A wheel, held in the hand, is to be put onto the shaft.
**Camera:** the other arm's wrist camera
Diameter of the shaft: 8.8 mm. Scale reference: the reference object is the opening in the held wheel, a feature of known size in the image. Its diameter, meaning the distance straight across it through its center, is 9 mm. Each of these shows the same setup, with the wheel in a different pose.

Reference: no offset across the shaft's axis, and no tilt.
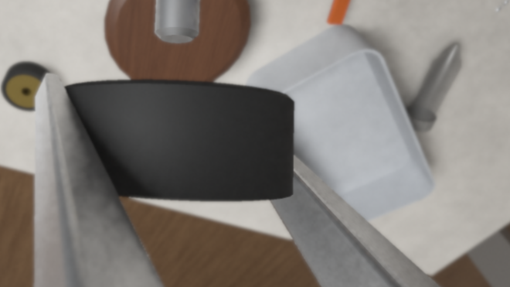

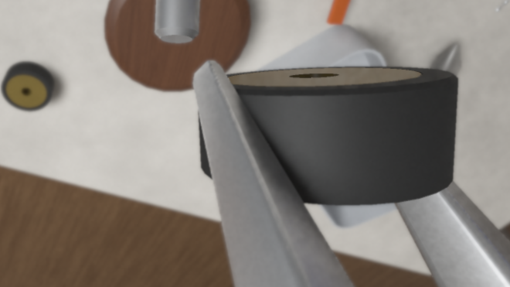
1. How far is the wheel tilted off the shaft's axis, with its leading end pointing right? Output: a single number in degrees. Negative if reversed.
-3.3
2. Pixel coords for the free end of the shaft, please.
(176, 39)
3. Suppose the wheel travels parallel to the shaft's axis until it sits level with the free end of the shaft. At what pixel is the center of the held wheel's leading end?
(313, 42)
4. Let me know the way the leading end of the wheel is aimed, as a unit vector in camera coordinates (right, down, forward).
[-0.07, -0.98, -0.16]
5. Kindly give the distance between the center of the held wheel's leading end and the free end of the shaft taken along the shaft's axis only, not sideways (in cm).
0.65

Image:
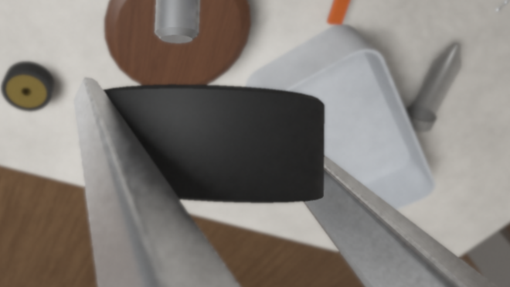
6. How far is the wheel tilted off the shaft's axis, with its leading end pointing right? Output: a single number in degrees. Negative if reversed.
0.0
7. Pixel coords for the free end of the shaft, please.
(176, 39)
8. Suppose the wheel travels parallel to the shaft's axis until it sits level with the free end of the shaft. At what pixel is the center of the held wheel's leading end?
(205, 42)
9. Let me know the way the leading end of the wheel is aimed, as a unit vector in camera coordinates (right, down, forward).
[0.04, -1.00, 0.08]
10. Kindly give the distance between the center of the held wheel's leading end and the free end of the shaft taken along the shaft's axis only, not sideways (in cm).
1.17

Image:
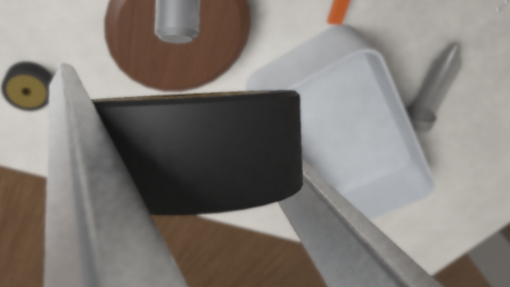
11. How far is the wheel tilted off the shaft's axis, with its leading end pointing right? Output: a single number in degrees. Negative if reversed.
-5.1
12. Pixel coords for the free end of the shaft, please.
(176, 39)
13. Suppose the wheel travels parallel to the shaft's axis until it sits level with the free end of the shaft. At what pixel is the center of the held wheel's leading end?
(182, 40)
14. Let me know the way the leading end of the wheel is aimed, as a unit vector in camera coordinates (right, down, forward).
[-0.05, -1.00, -0.06]
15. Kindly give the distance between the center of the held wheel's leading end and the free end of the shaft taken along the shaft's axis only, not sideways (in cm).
1.11

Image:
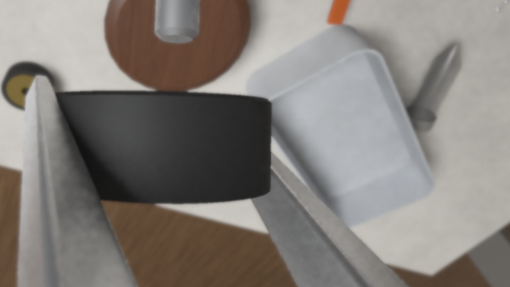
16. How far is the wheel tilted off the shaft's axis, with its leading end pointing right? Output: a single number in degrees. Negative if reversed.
-1.1
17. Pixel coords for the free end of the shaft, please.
(176, 39)
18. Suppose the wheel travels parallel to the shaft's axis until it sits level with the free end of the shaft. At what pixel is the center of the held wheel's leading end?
(161, 42)
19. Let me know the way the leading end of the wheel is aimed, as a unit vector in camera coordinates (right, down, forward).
[0.02, -1.00, 0.02]
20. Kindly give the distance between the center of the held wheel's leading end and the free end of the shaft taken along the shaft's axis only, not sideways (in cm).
1.16

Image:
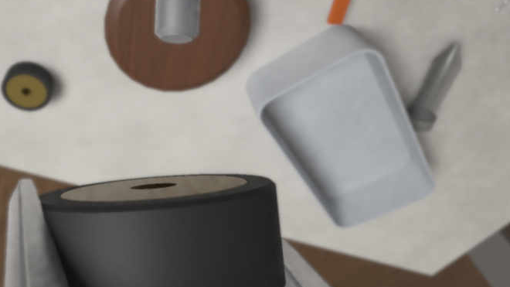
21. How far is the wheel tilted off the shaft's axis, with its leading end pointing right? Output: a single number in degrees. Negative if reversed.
-7.0
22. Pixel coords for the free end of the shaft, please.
(176, 39)
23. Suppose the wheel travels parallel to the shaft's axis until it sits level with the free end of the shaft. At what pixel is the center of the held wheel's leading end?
(160, 36)
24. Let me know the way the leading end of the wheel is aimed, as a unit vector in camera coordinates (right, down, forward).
[-0.08, -0.99, 0.07]
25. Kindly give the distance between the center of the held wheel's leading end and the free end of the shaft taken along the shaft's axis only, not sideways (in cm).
2.88

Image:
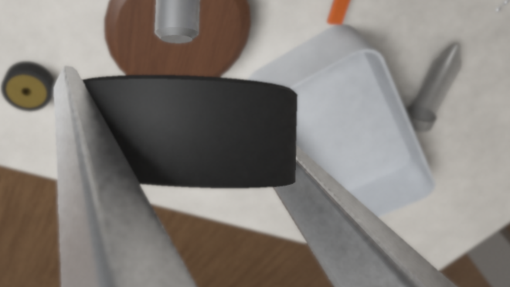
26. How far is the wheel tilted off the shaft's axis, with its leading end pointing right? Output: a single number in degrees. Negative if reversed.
0.1
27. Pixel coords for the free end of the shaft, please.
(176, 39)
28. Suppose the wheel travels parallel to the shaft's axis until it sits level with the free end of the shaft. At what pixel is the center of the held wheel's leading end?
(184, 44)
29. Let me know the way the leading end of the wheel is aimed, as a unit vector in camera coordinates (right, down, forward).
[0.04, -1.00, 0.05]
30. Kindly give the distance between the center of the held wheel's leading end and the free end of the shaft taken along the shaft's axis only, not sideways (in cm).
0.95

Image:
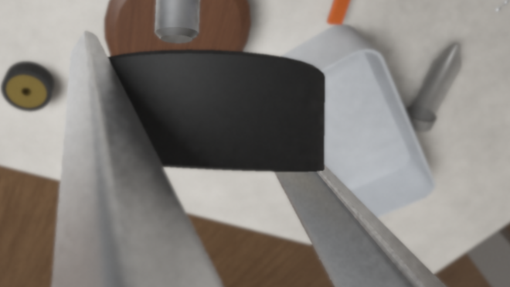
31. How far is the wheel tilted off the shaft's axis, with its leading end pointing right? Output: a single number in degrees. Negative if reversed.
0.0
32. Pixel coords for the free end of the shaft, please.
(176, 39)
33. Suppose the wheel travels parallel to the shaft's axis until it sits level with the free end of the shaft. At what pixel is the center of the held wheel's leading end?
(202, 39)
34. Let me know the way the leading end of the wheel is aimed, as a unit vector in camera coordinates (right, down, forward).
[0.04, -1.00, 0.08]
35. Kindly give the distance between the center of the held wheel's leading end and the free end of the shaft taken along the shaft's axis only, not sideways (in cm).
0.70
